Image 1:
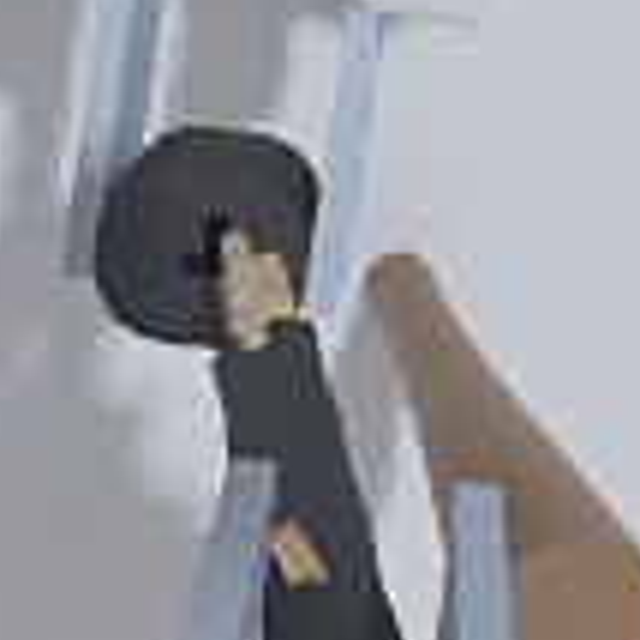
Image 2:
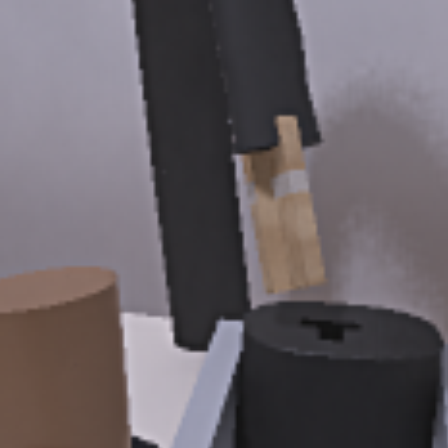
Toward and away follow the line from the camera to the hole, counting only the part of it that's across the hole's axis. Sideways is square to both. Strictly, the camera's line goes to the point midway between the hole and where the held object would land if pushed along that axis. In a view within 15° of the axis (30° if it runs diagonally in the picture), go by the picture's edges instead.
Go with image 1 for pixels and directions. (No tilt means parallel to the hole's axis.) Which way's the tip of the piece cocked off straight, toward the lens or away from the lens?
Toward

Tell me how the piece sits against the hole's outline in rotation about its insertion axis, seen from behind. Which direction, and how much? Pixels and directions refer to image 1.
Counterclockwise, 28 degrees

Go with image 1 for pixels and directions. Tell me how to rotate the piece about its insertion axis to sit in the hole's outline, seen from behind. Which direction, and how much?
Clockwise, 28 degrees

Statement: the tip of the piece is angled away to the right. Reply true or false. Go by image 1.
false

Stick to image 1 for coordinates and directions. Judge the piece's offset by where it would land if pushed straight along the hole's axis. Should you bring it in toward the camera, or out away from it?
Out away from it

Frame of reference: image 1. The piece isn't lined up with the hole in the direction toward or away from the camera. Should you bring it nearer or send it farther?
Farther

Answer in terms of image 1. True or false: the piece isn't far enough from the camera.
True

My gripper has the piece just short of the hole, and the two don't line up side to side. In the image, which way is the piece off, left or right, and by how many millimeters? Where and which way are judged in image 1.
Right, 3.0 mm

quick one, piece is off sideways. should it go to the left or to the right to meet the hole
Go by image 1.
to the left
